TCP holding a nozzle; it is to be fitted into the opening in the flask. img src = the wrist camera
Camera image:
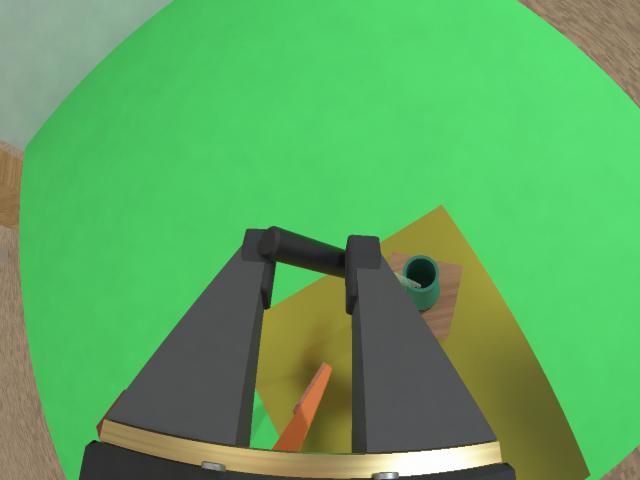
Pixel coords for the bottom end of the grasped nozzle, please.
(419, 285)

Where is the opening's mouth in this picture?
(420, 273)

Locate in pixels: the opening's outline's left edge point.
(405, 274)

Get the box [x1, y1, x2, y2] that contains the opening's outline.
[405, 258, 435, 288]

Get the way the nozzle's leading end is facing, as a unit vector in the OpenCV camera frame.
[0.71, 0.24, 0.66]

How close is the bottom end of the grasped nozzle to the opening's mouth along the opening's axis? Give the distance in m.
Unclear from nearly end-on: roughly 0.003 to 0.021 m. A side view would settle it.

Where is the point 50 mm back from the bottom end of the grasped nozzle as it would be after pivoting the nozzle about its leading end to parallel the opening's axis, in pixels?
(420, 266)

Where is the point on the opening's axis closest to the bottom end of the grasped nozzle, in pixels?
(420, 269)

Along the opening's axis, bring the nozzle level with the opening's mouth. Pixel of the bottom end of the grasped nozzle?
(419, 288)

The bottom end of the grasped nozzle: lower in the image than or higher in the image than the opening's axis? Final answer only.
lower

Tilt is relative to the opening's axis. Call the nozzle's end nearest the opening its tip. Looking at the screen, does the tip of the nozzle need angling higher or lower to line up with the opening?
Higher

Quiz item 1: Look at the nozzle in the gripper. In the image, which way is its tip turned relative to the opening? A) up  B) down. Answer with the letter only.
B

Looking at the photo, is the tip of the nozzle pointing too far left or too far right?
It's pointing too far right.

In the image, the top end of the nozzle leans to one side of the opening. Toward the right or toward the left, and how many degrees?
Toward the left, 29°

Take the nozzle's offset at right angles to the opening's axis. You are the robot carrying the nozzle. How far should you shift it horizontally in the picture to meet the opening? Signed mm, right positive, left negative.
+1 mm

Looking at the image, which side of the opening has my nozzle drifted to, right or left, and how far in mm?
Left, 1 mm
